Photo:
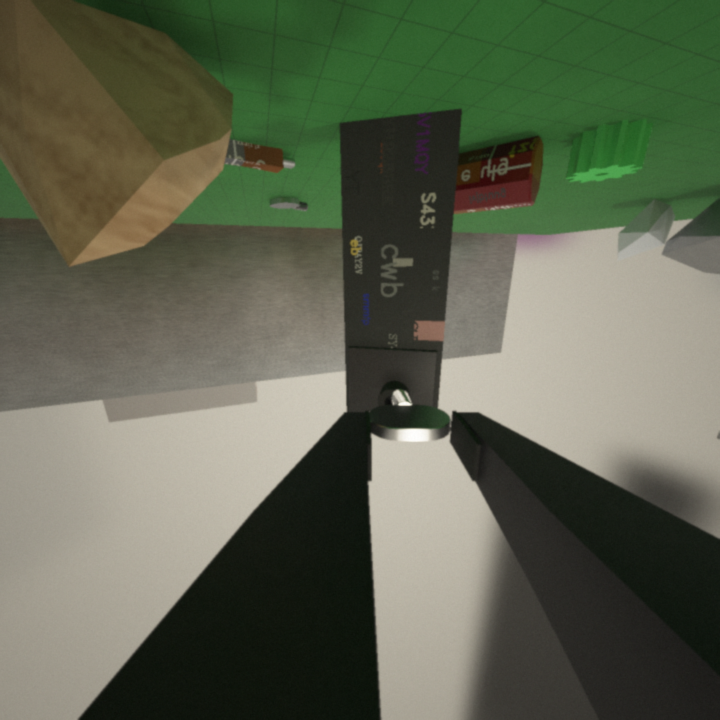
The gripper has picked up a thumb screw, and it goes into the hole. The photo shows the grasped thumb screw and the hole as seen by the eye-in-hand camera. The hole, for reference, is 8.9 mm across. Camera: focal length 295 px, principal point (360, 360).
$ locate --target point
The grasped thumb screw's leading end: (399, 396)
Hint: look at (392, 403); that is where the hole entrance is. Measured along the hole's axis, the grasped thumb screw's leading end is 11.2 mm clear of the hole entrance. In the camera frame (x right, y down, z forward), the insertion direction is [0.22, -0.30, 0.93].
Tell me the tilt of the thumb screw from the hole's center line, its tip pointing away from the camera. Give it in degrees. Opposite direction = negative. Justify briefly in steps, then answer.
Tip at (399, 396)
30 mm back along its center line: (409, 425)
If it were straight, that would be at (392, 428)
The difference has a component of 7.4 px toward the camera
At about 2.27 px/mm, that's 7.4 / 2.27 = 3.3 mm
Its rear end leans asin(3.3 / 30) = 6° that way, so its tip points away from the camera
Answer: 6
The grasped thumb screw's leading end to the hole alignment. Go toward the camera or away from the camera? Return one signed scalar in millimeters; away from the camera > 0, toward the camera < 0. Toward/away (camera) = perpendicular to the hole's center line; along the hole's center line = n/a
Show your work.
Tip at (399, 396), hole at (392, 403)
Gap along the axis ≈ 11.2 mm
Pushed straight in, it lands at (401, 387)
Its miss has a component of 17.5 px toward the camera
Scale that way ≈ 1.74 px/mm
Offset = 17.5 / 1.74 = 10.1 mm
Answer: 10.1
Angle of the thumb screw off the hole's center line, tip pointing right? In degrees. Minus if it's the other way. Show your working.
Tip at (399, 396)
30 mm back along its center line: (409, 425)
If it were straight, that would be at (392, 428)
The difference has a component of 16.3 px right
At about 2.64 px/mm, that's 16.3 / 2.64 = 6.2 mm
Its rear end leans asin(6.2 / 30) = 12° that way, so its tip points left
Answer: -12
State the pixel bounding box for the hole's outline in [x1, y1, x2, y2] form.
[384, 395, 400, 411]
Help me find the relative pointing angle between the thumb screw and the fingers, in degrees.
0 degrees
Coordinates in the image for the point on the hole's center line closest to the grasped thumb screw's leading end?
(389, 413)
